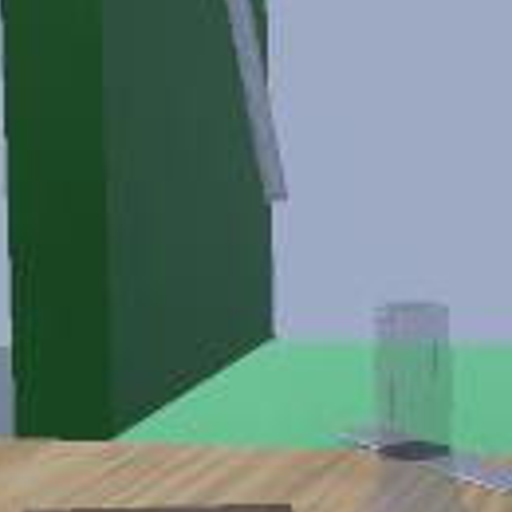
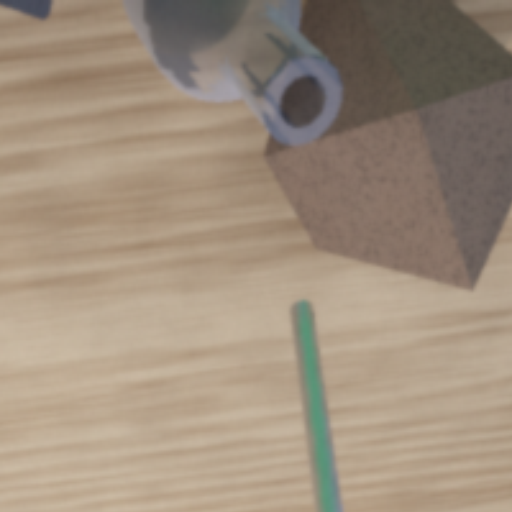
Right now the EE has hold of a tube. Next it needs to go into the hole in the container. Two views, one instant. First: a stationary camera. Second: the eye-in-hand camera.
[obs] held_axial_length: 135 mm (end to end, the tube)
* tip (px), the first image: (277, 199)
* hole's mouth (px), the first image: (412, 307)
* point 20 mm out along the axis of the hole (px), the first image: (410, 214)
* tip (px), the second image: (301, 309)
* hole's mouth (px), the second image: (302, 102)
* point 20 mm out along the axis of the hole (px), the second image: (335, 138)
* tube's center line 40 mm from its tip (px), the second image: (323, 466)
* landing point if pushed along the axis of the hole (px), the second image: (271, 260)
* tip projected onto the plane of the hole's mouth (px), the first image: (279, 301)

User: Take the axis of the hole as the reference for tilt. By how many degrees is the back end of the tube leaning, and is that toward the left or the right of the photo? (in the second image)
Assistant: 8°, toward the left.

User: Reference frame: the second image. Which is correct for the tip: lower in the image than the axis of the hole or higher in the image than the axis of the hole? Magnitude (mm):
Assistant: lower, 30.8 mm

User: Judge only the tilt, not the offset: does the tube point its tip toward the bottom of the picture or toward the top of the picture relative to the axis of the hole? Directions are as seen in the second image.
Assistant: up

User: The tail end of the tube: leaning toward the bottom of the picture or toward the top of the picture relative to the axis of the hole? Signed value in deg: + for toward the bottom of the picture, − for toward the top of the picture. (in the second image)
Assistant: 14

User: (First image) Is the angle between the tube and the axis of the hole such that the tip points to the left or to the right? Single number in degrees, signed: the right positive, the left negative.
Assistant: 10

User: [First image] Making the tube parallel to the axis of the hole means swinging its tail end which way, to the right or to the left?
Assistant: right
